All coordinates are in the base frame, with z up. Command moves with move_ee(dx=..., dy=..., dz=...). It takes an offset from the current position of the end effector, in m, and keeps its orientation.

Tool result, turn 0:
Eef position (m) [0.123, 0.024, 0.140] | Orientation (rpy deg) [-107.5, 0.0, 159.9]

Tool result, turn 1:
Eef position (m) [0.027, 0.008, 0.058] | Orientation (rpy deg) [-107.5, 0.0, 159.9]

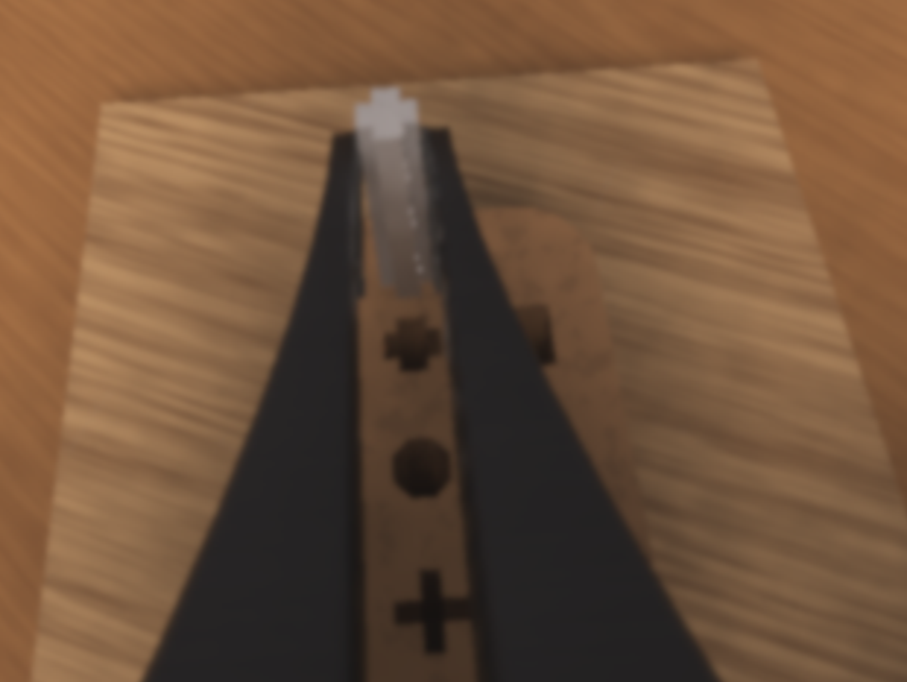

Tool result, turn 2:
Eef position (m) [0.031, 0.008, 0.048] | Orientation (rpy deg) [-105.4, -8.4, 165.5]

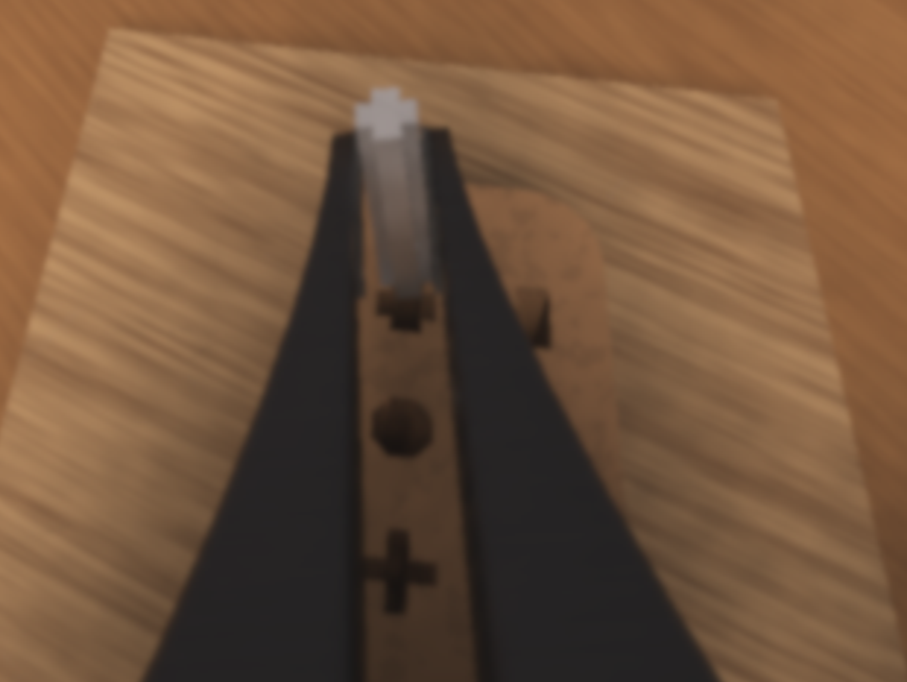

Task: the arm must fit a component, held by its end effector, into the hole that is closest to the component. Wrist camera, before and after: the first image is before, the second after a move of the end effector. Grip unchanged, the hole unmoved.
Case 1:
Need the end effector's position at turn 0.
[0.123, 0.024, 0.140]

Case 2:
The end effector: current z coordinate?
0.048

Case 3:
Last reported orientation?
[-105.4, -8.4, 165.5]
